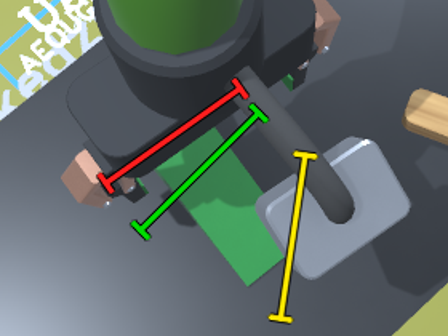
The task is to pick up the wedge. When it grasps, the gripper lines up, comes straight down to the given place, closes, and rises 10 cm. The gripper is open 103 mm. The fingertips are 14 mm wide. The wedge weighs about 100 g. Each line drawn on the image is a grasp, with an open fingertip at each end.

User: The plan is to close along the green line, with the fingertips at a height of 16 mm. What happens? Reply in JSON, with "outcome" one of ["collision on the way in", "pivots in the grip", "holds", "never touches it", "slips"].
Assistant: {"outcome": "holds"}
